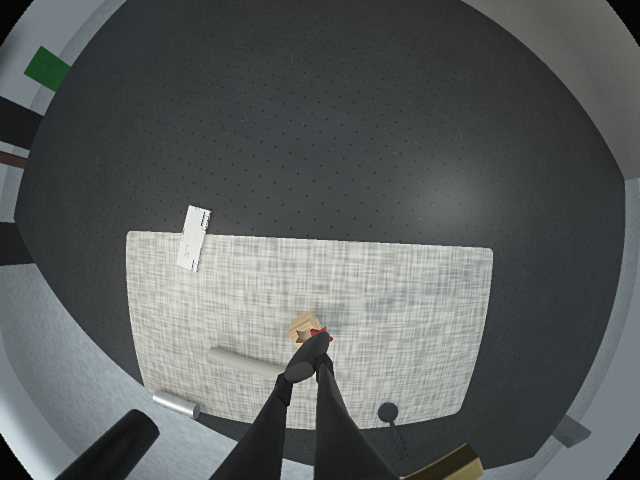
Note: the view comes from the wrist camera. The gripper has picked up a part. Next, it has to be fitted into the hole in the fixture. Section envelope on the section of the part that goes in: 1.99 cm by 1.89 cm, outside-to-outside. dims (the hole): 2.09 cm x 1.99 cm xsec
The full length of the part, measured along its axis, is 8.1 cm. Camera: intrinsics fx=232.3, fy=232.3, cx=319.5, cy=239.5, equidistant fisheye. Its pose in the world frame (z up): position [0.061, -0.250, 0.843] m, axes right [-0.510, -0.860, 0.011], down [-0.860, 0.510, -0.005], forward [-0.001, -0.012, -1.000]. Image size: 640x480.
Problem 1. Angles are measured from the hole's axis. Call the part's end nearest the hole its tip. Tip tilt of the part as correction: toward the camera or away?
As correction, the tip should be tilted 9° toward the camera.

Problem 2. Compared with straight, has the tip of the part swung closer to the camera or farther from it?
farther

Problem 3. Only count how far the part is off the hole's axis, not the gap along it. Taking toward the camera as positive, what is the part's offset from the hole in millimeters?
9.0 mm

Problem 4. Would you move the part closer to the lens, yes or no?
No

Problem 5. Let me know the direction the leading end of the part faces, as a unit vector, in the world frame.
[-0.22, -0.05, -0.97]

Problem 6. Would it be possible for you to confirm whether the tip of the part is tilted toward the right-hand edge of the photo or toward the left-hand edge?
It is tilted toward the right-hand edge.

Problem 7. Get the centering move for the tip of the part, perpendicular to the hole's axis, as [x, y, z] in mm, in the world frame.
[0.3, 16.7, 0.0]

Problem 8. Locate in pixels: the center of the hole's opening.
(305, 337)

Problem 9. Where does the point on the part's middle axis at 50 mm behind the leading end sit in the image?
(310, 354)

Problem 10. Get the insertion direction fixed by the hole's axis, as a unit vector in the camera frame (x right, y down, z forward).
[-0.01, 0.00, 1.00]

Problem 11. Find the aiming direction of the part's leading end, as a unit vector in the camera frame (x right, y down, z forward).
[0.15, 0.16, 0.98]

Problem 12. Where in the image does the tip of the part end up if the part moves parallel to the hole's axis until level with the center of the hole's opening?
(320, 329)

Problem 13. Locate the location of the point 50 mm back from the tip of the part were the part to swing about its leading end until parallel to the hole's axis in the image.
(322, 365)
